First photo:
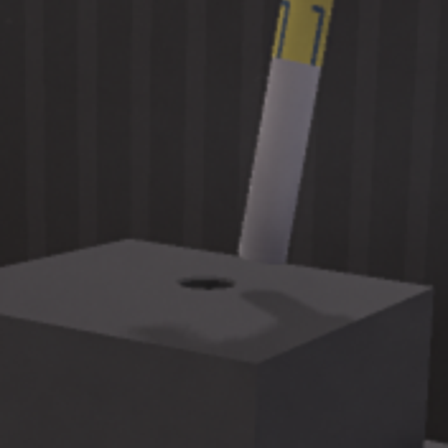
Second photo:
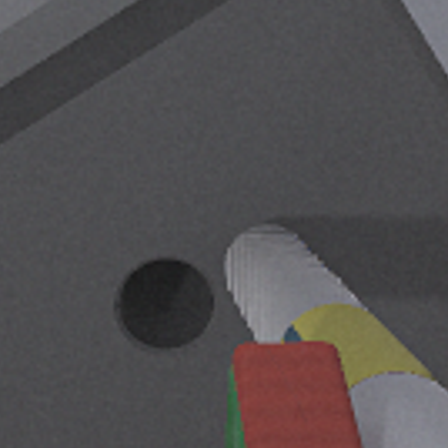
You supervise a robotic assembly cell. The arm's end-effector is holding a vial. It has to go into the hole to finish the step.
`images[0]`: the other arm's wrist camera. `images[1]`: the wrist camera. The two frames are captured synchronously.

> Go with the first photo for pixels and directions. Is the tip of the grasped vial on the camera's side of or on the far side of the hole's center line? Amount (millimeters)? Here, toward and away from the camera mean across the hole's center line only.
8.0 mm to the camera's side
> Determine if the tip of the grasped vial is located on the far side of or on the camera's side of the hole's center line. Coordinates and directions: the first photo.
camera's side
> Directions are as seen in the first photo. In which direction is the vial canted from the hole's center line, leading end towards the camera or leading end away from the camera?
towards
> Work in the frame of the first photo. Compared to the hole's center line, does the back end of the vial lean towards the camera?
no
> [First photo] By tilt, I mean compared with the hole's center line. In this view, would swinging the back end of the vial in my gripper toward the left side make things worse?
No
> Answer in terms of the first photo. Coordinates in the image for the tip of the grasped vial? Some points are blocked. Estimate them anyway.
(261, 260)
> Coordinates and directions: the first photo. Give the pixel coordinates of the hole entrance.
(206, 282)
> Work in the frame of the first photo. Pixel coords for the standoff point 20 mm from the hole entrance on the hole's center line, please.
(208, 203)
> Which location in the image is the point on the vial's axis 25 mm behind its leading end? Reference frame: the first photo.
(279, 158)
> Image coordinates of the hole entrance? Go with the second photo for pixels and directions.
(166, 306)
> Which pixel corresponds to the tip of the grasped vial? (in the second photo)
(266, 266)
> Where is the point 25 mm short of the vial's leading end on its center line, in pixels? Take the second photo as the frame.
(296, 308)
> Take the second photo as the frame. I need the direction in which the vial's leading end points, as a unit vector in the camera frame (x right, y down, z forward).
[-0.01, -0.01, 1.00]
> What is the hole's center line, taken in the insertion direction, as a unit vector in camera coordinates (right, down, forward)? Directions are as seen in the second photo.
[-0.01, -0.17, 0.99]
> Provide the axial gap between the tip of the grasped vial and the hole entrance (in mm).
7.9
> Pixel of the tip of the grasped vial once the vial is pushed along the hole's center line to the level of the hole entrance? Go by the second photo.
(258, 247)
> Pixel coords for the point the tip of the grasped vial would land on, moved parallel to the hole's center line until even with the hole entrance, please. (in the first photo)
(260, 291)
